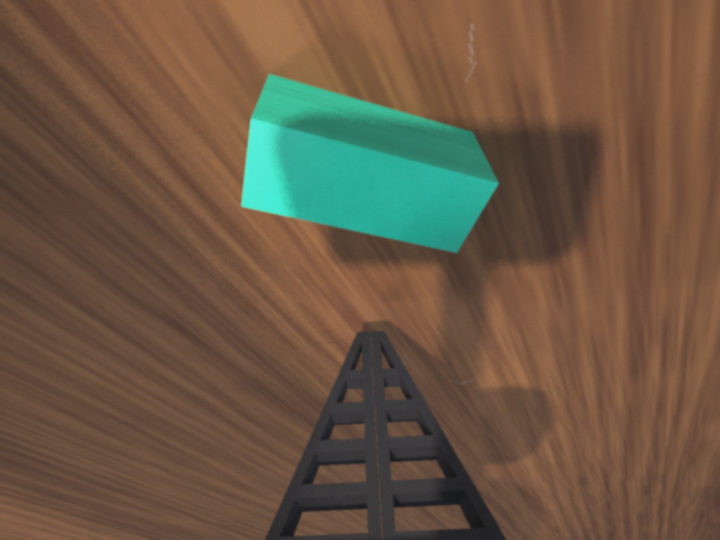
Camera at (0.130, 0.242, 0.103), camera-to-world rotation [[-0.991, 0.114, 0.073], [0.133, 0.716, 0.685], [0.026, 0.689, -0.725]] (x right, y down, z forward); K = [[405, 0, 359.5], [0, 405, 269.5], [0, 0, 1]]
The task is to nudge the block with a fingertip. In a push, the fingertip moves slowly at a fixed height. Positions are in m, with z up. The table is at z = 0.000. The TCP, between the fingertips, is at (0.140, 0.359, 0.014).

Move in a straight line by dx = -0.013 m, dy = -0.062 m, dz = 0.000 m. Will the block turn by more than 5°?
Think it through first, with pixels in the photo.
The push goes from (370, 334) to (392, 180).
In the photo, it goes mostly up.
The center of mass is at (366, 166).
The push's line passes right of the center of mass.
Pushing up, right of the center of mass, turns it counterclockwise.
Answer: Yes
